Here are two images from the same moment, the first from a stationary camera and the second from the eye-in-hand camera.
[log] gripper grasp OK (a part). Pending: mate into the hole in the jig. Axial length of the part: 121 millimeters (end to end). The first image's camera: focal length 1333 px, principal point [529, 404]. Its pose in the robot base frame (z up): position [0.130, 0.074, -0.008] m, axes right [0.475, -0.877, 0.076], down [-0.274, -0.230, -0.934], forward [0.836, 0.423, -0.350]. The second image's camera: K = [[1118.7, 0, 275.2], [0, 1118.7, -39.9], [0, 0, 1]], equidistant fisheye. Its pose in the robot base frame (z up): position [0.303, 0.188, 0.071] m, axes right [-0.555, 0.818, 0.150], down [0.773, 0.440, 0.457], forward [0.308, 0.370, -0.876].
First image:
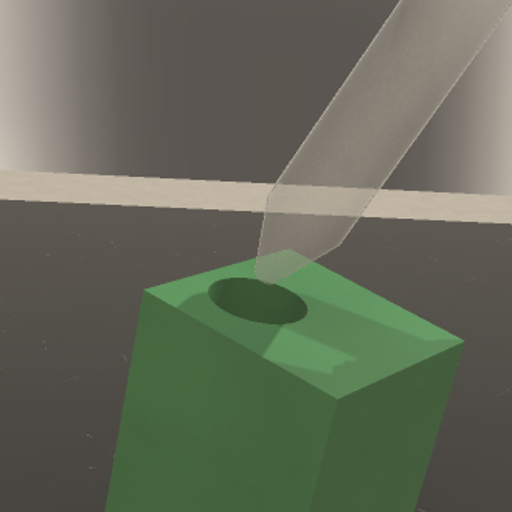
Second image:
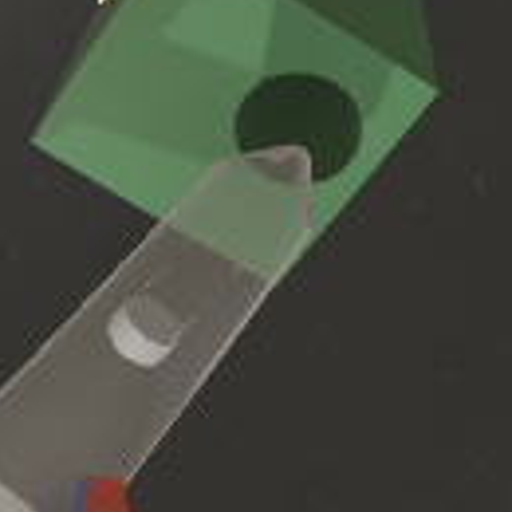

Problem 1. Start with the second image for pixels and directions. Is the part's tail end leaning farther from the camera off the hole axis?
yes
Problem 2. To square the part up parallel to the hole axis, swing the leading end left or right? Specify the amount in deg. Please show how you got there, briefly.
Leading end at [297, 156]
50 mm back along its center line: [182, 296]
If it were straight, that would be at [287, 309]
The difference has a component of 106.4 px left
At about 6.12 px/mm, that's 106.4 / 6.12 = 17.4 mm
Its tail end leans asin(17.4 / 50) = 20° that way, so its leading end points right
Answer: left, 20°
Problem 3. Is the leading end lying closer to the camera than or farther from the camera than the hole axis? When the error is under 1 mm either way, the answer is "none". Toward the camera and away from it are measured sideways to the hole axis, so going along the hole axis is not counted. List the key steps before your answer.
The second image: leading end at [297, 156], hole at [298, 130]
The first image: leading end at [263, 278], hole at [258, 300]
Let g be the gap along the axis, d the offset away from the second image's camera, and s the offset to the right in the second image
s ≈ 0.2 mm
In the second image it looks 5.3 mm out along the axis: 0.48 g + 0.88 d = 5.3
In the first image it looks 6.0 mm out along the axis: 0.91 g + 0.42 d + 0.03 s = 6.0
Solving: g = 5.1 mm, d = 3.2 mm
Answer: farther
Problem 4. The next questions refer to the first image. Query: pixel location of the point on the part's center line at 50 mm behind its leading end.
[369, 126]
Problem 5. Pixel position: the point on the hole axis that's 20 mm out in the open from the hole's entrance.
[273, 231]
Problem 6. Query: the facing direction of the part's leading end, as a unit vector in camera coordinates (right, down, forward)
[-0.60, 0.73, 0.33]
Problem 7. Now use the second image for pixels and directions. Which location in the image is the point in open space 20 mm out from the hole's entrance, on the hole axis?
[295, 181]
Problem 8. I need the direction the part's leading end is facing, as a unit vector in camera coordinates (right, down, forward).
[0.39, -0.32, 0.86]
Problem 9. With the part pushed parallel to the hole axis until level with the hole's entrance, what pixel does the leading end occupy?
[298, 144]
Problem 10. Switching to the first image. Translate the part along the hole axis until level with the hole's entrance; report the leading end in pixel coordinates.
[259, 295]
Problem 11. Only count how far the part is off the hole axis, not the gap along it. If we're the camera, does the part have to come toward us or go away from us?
toward us
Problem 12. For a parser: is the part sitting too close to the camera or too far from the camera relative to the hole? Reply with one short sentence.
It is too far from the camera.
